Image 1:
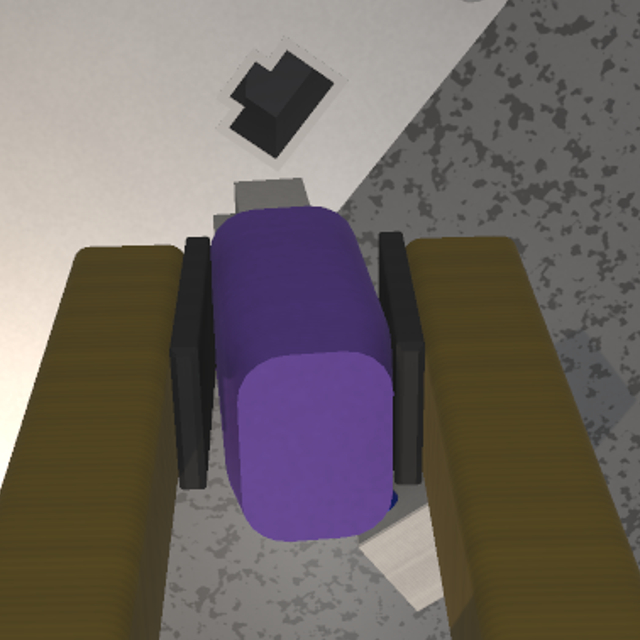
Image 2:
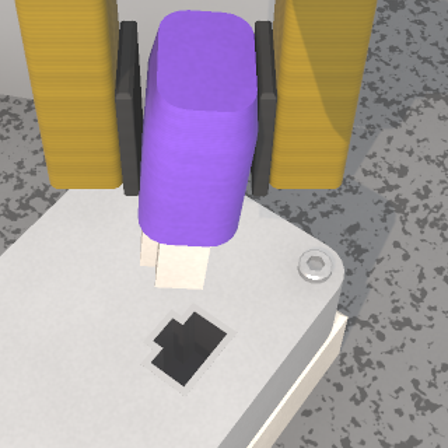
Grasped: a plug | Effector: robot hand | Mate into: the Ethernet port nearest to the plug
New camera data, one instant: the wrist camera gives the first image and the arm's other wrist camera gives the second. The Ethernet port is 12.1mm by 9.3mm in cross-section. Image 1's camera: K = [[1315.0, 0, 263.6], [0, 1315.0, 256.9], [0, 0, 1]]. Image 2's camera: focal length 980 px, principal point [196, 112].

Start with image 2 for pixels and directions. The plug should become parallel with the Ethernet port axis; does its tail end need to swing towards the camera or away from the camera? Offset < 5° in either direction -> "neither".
neither
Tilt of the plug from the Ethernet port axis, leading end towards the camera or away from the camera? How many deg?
Towards, 1°
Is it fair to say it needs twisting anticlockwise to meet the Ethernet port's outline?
No
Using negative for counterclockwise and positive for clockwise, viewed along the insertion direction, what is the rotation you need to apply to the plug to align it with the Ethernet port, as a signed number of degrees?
+37°
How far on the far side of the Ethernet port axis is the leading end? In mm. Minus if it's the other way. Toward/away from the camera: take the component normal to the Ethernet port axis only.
-2
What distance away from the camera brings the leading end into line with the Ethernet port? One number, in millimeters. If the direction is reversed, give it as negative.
2
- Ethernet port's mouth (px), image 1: [281, 105]
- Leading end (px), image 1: [269, 233]
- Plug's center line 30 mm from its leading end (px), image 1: [302, 384]
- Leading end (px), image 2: [179, 253]
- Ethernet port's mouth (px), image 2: [189, 348]
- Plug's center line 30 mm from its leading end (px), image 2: [198, 114]
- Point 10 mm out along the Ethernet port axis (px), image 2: [189, 319]
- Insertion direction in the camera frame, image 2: [0.00, 0.64, 0.77]
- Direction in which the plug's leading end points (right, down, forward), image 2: [-0.09, 0.66, 0.74]
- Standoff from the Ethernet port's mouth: 33 mm
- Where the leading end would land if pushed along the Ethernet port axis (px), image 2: [181, 358]
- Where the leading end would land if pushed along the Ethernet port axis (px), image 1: [271, 120]
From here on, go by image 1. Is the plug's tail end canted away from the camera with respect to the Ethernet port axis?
No
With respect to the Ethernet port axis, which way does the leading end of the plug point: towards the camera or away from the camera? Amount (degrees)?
Away, 2°
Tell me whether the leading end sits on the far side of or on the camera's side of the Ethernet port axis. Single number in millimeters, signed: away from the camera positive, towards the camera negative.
2
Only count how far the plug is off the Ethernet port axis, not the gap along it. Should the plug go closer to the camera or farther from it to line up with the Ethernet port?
Closer
